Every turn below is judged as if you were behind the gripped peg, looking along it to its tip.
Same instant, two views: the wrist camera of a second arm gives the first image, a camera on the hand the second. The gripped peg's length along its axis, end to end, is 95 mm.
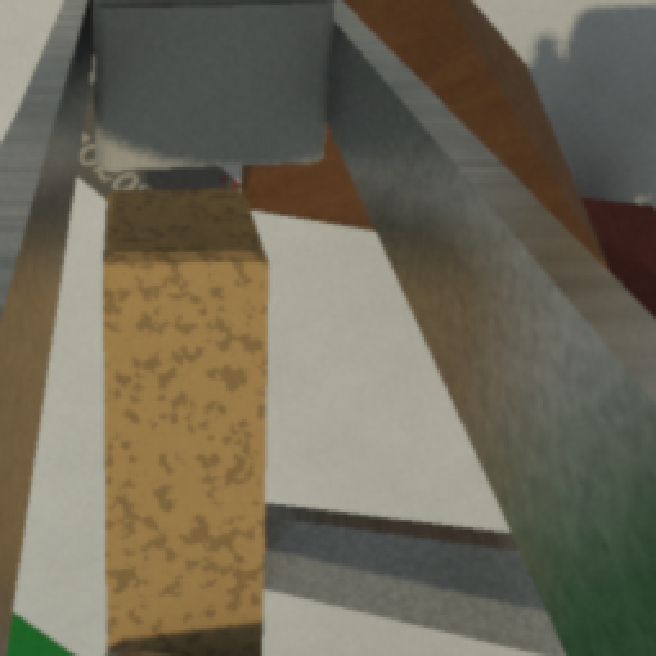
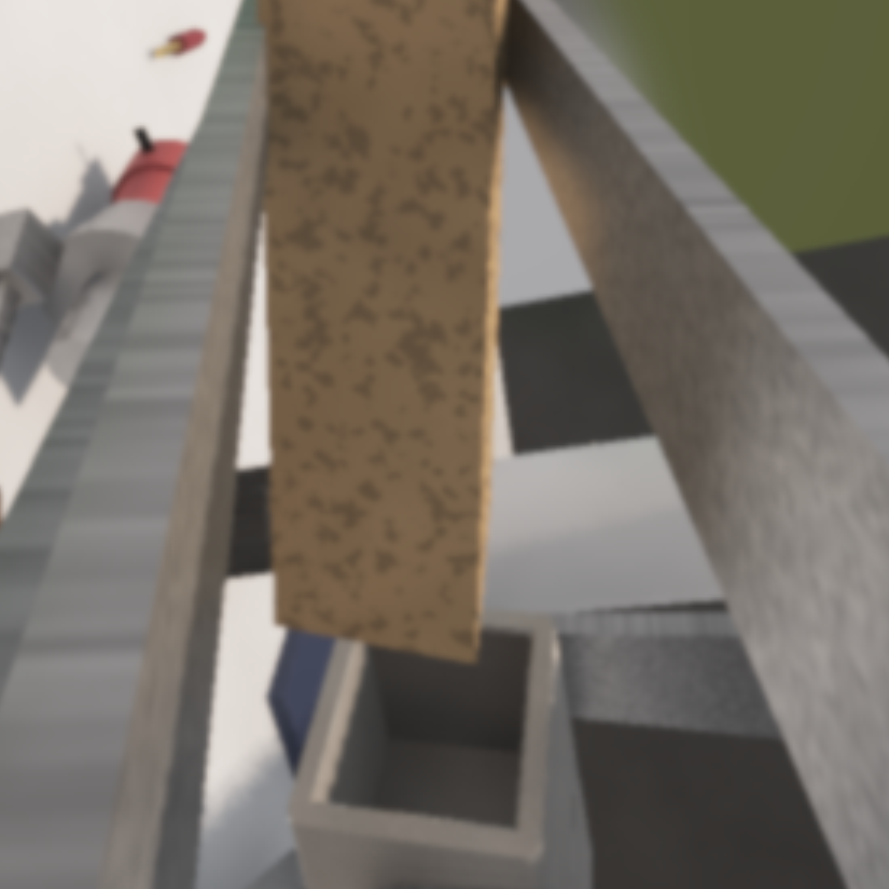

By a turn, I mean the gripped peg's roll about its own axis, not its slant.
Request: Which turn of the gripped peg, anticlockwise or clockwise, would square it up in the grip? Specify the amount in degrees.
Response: anticlockwise, 14 deg

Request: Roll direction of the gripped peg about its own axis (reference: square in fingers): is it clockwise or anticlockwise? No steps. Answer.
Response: clockwise
